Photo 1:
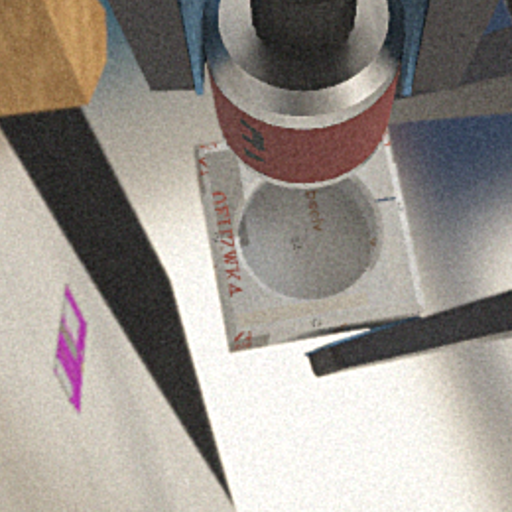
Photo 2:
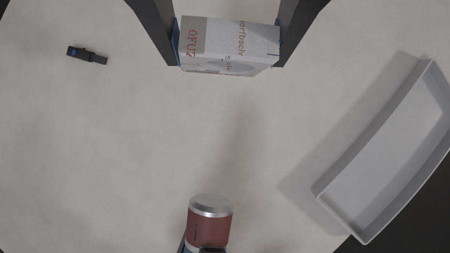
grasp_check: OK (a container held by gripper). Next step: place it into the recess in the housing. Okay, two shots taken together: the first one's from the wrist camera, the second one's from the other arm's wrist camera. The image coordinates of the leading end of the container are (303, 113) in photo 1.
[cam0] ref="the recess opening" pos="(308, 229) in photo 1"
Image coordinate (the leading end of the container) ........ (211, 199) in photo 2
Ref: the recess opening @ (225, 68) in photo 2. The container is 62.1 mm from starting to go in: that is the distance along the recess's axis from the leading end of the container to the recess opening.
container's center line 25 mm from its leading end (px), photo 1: (303, 26)
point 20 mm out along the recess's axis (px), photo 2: (222, 112)
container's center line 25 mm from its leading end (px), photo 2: (206, 242)
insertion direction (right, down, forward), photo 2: [0.06, -1.00, -0.03]
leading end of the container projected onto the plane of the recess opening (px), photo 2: (219, 70)
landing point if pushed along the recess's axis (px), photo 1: (275, 225)

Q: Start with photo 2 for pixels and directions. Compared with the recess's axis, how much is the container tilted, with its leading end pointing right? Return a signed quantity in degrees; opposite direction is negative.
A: 4

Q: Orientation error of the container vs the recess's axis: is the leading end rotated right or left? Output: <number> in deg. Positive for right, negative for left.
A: 4

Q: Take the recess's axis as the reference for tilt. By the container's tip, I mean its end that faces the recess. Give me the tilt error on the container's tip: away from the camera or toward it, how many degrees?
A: Toward the camera, 4°

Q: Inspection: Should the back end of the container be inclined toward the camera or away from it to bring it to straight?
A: The back end should be inclined 4° toward the camera.

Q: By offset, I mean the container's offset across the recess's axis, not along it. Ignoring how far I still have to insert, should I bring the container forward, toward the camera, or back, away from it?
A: I should bring it forward.

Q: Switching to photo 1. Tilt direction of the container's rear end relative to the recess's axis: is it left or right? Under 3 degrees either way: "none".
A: left

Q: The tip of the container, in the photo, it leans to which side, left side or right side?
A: right
